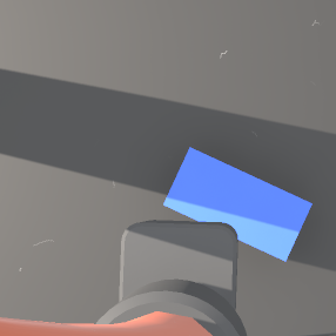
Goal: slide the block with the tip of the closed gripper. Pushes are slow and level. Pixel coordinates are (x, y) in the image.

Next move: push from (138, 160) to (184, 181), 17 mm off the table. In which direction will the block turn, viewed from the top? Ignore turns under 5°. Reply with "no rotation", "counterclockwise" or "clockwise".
no rotation
